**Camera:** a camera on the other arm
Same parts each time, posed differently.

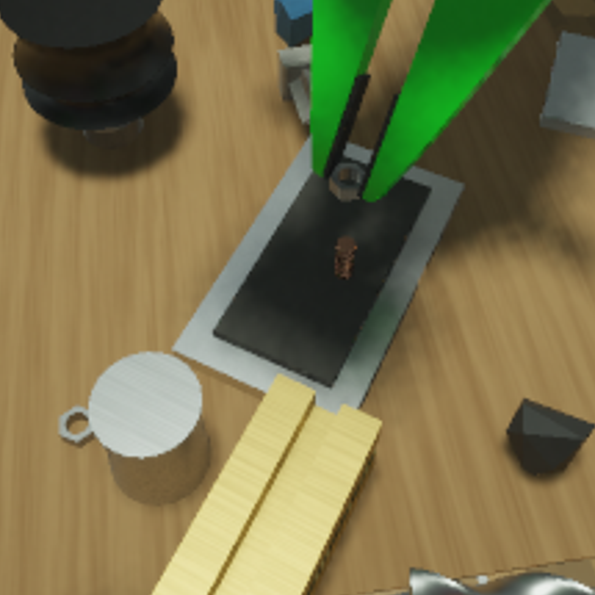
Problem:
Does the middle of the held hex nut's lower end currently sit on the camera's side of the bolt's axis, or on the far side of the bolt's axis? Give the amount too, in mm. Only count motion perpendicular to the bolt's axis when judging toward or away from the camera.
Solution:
7.8 mm to the far side
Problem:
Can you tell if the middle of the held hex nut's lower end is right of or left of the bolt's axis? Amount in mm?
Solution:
0.8 mm left
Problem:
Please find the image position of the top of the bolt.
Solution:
[346, 243]
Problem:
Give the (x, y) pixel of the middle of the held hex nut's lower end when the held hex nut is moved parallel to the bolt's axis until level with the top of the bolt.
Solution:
[345, 222]

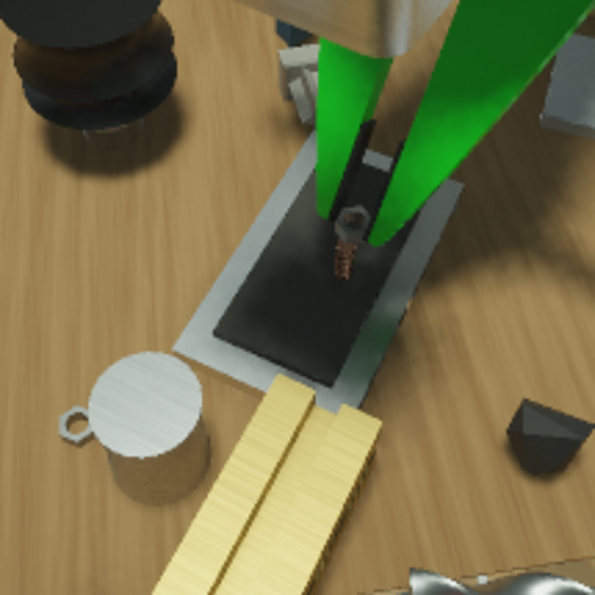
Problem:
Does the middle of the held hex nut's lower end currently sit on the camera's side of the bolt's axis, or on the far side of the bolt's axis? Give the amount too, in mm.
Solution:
0.7 mm to the camera's side
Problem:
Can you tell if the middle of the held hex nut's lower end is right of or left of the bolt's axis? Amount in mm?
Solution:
1.7 mm right
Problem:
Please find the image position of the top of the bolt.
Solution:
[346, 243]
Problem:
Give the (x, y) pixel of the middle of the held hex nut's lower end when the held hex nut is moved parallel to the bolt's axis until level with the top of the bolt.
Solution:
[351, 246]

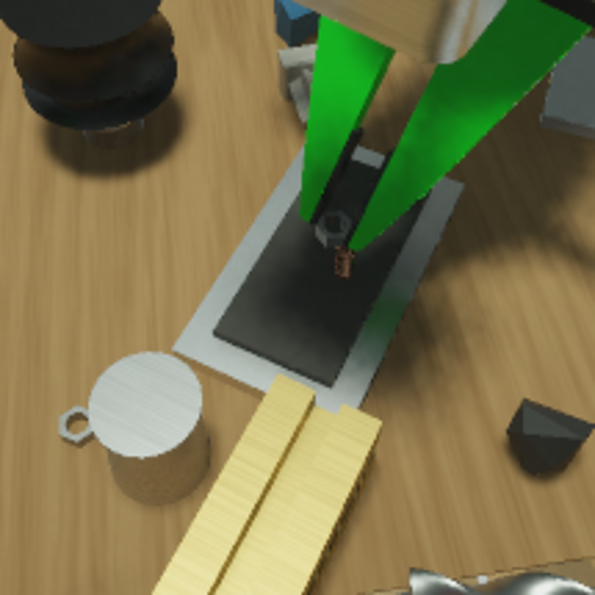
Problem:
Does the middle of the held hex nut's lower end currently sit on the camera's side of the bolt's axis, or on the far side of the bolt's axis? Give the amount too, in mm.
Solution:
2.3 mm to the far side
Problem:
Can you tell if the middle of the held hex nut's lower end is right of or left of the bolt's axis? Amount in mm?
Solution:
4.0 mm left
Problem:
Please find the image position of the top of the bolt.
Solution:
[346, 243]
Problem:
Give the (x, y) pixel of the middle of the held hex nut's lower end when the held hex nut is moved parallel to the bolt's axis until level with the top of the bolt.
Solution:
[333, 236]

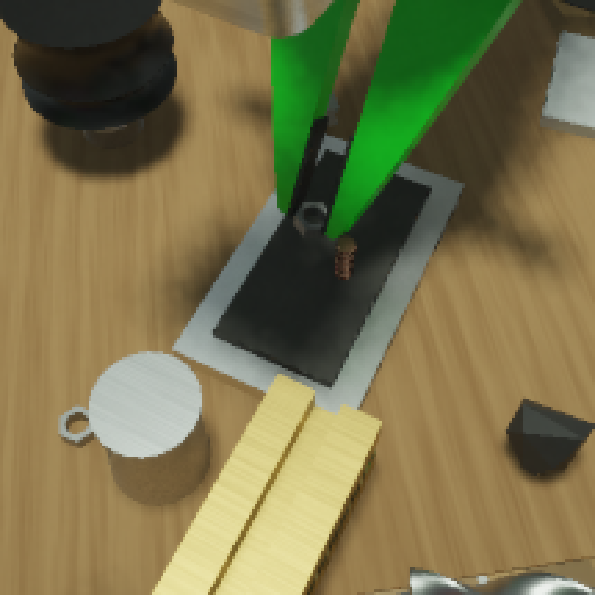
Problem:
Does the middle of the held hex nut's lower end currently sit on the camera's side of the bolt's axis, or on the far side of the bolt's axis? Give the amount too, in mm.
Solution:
5.6 mm to the far side
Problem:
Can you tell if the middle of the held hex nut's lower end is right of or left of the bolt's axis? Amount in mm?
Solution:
10.6 mm left
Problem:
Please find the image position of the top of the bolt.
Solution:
[346, 243]
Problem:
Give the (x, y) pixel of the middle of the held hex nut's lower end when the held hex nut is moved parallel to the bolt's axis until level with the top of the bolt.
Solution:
[311, 226]

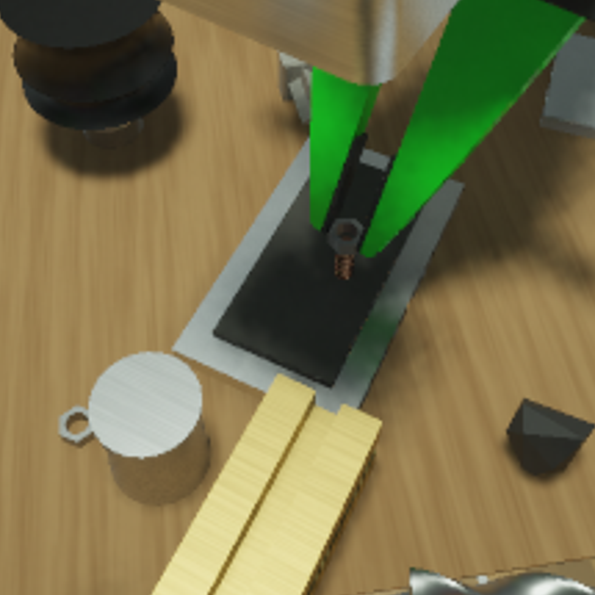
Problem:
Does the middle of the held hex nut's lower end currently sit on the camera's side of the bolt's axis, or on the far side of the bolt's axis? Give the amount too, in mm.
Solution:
0.0 mm
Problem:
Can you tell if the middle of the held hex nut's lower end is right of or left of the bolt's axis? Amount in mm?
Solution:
0.0 mm
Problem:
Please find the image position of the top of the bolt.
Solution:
[346, 243]
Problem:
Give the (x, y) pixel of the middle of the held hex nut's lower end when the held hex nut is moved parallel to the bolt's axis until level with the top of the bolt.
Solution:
[346, 243]

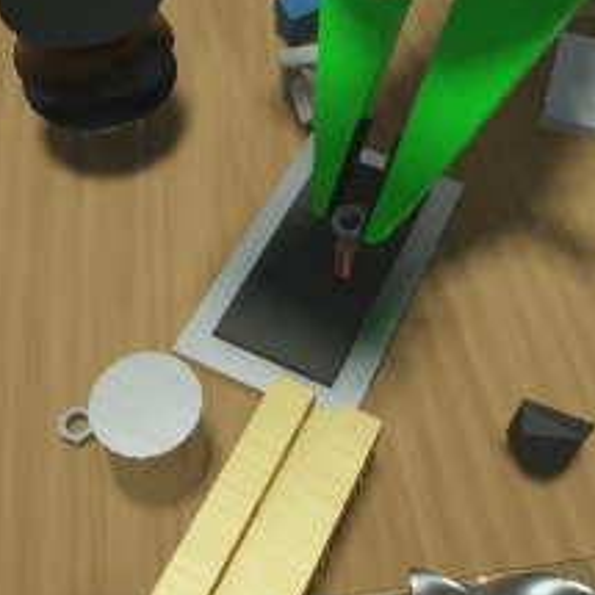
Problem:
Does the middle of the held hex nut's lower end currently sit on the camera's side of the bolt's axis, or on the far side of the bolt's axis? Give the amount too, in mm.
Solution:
1.1 mm to the far side
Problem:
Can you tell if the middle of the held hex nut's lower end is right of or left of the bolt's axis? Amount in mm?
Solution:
0.6 mm right
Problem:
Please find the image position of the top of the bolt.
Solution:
[346, 243]
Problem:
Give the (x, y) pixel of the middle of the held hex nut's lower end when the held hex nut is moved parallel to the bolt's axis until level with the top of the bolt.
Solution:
[348, 241]

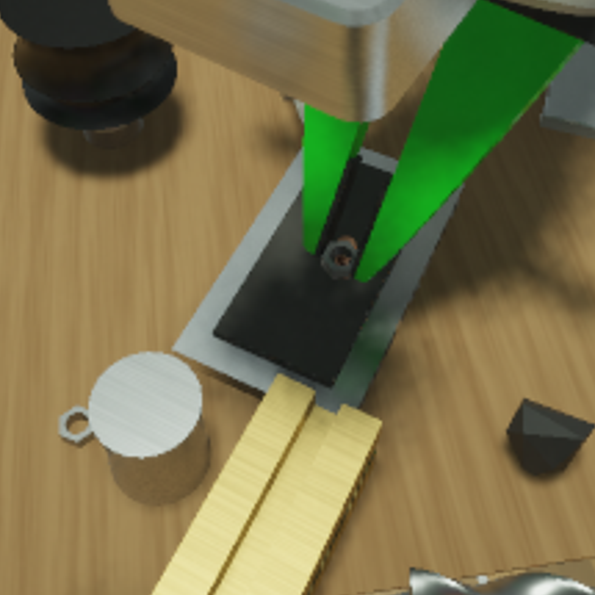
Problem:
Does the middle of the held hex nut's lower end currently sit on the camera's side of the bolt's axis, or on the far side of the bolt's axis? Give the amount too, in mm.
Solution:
9.1 mm to the camera's side
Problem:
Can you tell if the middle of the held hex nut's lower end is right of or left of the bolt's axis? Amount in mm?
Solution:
1.2 mm left
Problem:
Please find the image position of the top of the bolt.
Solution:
[346, 243]
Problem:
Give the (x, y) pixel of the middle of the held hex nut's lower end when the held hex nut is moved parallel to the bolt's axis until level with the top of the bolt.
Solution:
[340, 268]
